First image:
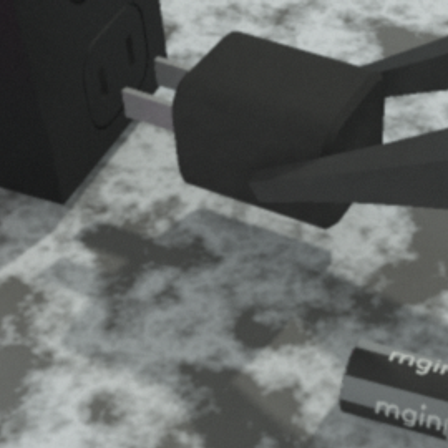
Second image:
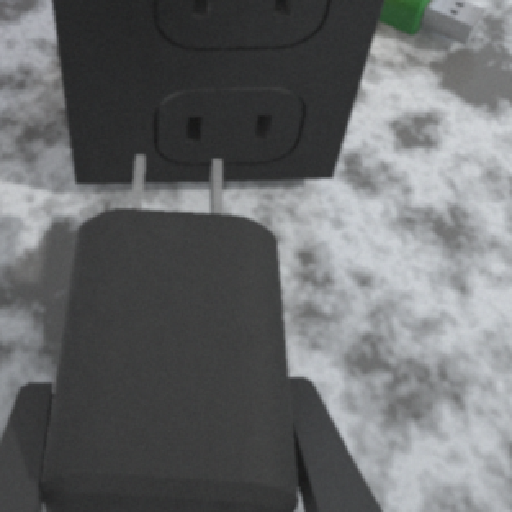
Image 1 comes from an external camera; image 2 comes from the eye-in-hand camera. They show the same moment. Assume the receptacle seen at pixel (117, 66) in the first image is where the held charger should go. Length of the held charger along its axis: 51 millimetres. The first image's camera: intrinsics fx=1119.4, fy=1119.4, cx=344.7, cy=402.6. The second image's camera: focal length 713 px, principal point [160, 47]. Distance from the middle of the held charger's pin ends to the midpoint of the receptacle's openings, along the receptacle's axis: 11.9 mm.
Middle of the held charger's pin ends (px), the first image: [140, 85]
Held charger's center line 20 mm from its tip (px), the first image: [222, 111]
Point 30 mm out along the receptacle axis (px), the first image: [239, 96]
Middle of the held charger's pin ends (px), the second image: [178, 167]
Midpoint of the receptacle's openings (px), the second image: [228, 128]
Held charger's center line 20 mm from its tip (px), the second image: [174, 277]
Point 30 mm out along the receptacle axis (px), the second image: [248, 279]
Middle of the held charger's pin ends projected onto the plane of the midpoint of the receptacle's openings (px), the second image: [174, 113]
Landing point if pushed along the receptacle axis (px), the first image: [91, 73]
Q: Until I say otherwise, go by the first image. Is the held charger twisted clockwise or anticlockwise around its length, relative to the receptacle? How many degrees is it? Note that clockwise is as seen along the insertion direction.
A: 1.7 degrees clockwise
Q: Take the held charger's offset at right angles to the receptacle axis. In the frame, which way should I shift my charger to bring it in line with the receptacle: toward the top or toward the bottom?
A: top
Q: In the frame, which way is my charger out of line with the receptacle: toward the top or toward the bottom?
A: bottom
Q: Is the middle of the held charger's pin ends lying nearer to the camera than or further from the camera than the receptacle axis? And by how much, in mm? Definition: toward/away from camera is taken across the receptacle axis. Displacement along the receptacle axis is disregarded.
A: 11 mm nearer
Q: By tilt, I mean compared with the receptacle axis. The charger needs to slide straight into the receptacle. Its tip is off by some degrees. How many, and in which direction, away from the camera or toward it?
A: 3.3 degrees, away from the camera.
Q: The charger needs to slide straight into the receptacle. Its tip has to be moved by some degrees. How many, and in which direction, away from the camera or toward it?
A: 3.3 degrees, toward the camera.
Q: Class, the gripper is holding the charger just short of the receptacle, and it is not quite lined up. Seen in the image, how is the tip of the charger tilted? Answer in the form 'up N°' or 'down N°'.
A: up 2.9°
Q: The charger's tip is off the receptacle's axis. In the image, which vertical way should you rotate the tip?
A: Down
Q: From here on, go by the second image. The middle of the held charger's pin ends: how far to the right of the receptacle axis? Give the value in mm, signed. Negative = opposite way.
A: -10
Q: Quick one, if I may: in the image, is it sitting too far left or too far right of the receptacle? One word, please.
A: left
